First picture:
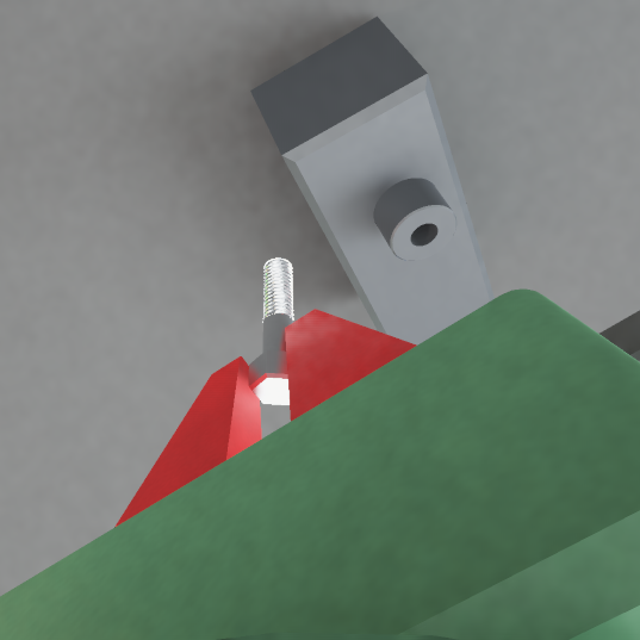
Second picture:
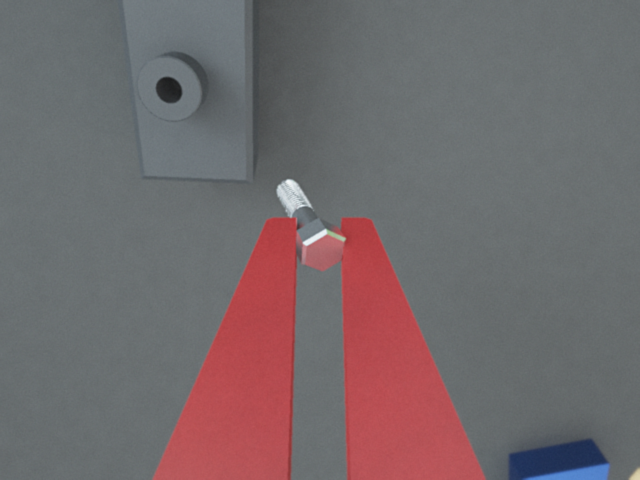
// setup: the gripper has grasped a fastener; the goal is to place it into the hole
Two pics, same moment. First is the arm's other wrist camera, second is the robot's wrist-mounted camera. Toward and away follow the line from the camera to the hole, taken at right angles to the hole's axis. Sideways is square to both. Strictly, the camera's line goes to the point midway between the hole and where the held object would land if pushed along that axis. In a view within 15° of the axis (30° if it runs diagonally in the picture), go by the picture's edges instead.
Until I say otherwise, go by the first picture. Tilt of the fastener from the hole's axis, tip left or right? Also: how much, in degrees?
15° right
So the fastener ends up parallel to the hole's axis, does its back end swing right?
yes
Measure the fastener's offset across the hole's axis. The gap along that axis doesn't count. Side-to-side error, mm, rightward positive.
-30.7 mm
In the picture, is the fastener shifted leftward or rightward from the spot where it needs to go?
It's shifted leftward.
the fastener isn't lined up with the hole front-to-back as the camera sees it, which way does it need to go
back, away from the camera
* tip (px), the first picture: [278, 266]
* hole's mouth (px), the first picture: [424, 234]
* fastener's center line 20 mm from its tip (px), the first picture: [278, 343]
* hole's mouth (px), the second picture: [169, 90]
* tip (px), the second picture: [287, 189]
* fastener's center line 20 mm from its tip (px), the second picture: [309, 227]
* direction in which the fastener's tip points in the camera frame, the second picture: [-0.31, -0.52, 0.80]
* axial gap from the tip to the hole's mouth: 9.4 mm
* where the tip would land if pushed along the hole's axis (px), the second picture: [287, 177]
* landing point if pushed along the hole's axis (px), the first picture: [266, 238]
